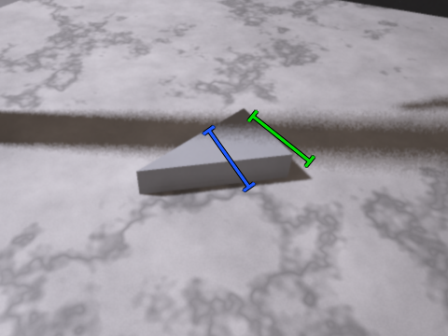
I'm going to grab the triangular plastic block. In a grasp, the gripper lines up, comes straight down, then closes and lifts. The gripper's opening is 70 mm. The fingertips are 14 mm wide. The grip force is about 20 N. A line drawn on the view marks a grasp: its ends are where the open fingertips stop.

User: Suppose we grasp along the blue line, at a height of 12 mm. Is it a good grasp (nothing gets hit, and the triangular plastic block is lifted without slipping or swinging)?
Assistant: Yes
